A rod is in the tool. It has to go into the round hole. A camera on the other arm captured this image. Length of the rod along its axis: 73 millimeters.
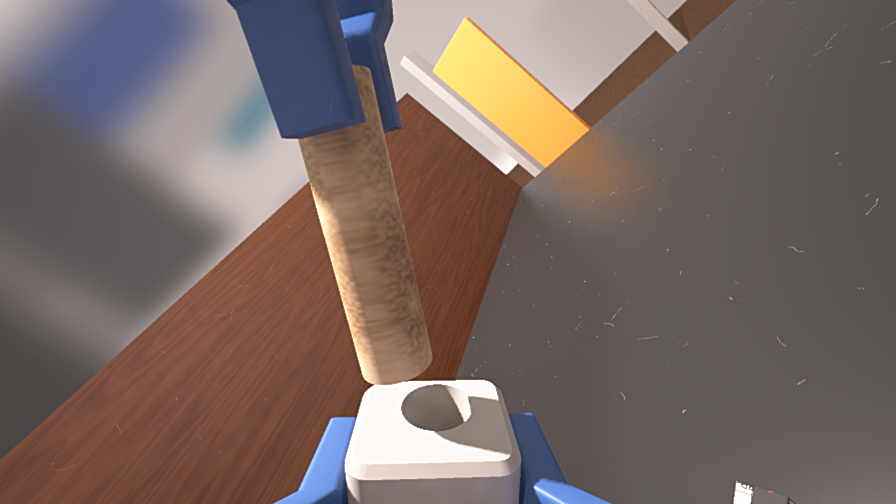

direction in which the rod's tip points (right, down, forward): [0.19, 0.95, 0.24]
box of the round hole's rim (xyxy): [401, 384, 471, 431]
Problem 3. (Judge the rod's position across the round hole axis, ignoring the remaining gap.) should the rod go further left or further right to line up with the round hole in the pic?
further right
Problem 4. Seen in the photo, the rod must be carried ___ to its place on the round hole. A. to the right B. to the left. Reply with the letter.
A
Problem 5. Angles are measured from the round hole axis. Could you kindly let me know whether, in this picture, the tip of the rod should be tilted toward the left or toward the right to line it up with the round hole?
The tip should be tilted toward the left.
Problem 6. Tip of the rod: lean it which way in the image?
Left
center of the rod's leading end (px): (397, 362)
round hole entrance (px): (436, 405)
